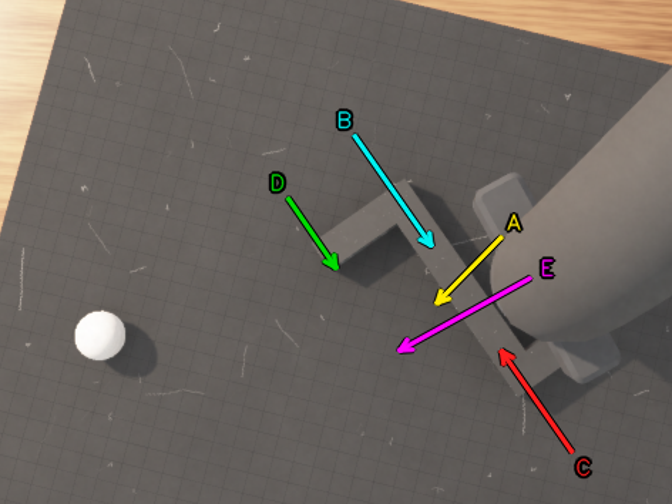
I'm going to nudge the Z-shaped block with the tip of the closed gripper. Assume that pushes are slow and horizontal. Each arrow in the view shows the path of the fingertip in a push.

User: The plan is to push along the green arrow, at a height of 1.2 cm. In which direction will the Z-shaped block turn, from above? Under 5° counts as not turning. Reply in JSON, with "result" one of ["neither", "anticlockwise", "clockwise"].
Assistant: {"result": "anticlockwise"}
